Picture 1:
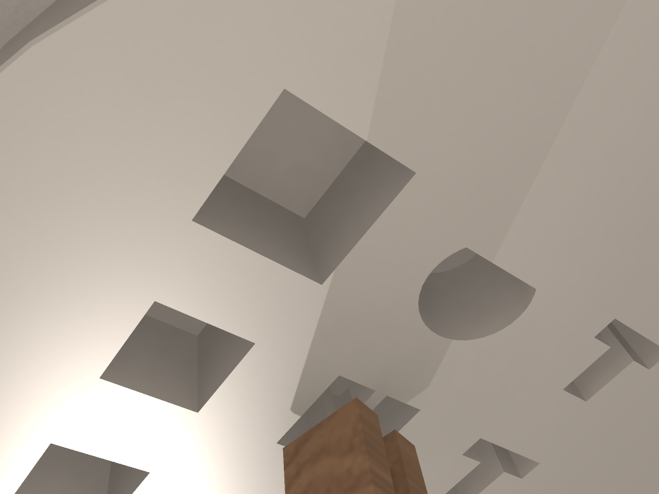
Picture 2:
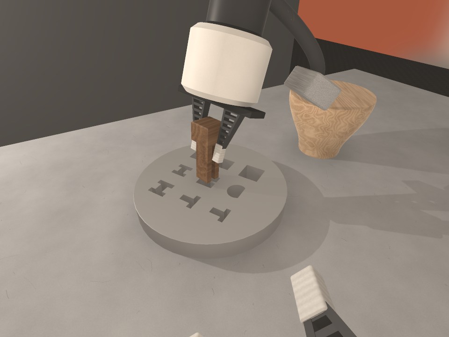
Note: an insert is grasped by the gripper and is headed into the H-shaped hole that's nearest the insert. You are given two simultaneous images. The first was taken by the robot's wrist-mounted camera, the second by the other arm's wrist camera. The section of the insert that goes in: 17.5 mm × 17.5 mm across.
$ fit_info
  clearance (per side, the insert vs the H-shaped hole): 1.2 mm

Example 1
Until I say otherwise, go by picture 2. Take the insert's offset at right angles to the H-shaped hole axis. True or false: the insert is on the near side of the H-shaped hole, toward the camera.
False

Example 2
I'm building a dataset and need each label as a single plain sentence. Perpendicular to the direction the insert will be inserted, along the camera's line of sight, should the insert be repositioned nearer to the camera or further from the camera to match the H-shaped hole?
It should be repositioned nearer to the camera.

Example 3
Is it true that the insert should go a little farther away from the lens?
No

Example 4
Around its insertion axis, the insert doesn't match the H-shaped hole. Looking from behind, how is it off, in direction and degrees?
Clockwise by 13°

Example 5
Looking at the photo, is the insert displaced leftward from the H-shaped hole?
Yes

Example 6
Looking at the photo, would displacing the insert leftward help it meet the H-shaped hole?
No

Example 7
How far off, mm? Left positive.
0.6 mm

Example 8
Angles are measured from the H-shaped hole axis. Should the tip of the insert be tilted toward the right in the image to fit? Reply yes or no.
yes

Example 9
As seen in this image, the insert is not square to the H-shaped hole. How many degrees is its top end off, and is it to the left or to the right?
4 degrees, to the right

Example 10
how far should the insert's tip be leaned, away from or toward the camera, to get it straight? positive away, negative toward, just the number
+4°
